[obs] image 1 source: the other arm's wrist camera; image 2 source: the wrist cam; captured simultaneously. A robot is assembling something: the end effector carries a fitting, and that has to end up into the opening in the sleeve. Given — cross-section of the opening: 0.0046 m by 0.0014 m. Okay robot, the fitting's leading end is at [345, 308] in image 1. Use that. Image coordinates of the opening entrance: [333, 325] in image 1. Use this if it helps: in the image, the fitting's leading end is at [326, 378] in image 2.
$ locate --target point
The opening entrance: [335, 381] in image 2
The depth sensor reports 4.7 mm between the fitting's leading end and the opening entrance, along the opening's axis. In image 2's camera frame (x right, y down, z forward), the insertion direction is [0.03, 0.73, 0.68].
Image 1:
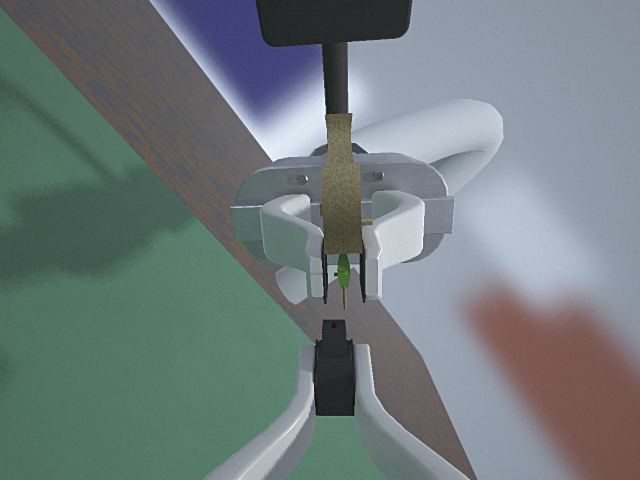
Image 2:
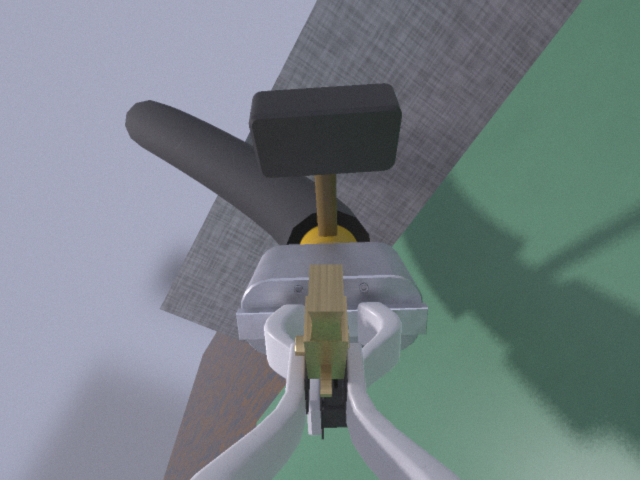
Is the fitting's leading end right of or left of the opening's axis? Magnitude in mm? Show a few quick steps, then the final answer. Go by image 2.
Leading end at [326, 378], opening at [335, 381]
Gap along the axis ≈ 4.7 mm
Pushed straight in, it lands at [326, 384]
Its miss has a component of 9.5 px left
Scale that way ≈ 2.95 px/mm
Offset = 9.5 / 2.95 = 3.2 mm
Answer: left, 3.2 mm
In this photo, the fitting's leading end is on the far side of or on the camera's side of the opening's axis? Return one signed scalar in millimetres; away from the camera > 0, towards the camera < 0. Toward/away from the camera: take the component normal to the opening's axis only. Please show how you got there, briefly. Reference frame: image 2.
Image 2: leading end at [326, 378], opening at [335, 381]
Image 1: leading end at [345, 308], opening at [333, 325]
Let g be the gap along the axis, d the offset away from image 2's camera, and s the offset to the right in image 2
s ≈ -3.2 mm
In image 2 it looks 1.2 mm out along the axis: 0.43 g + 0.9 d + 0.03 s = 1.2
In image 1 it looks 4.7 mm out along the axis: 0.93 g - 0.36 d = 4.7
Solving: g = 4.7 mm, d = -0.8 mm
Answer: -0.8
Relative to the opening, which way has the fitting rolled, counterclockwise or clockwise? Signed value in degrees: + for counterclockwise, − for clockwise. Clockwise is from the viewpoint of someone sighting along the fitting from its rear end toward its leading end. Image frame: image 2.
-1
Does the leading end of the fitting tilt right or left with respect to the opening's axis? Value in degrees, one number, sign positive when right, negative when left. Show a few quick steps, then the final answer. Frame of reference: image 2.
Leading end at [326, 378]
50 mm back along its center line: [325, 294]
If it were straight, that would be at [320, 276]
The difference has a component of 5.1 px right
At about 4.46 px/mm, that's 5.1 / 4.46 = 1.1 mm
Its rear end leans asin(1.1 / 50) = 1° that way, so its leading end points left
Answer: -1
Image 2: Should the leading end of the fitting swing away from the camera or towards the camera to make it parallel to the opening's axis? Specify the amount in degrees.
towards, 6 degrees
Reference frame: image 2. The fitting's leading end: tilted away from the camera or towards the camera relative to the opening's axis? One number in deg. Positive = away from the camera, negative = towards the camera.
6
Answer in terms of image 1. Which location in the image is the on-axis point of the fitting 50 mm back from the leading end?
[339, 131]
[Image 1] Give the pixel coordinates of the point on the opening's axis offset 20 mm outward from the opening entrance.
[333, 256]
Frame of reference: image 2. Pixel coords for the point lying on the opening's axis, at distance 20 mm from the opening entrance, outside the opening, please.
[335, 351]
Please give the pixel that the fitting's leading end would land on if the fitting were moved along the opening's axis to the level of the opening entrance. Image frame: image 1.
[345, 324]
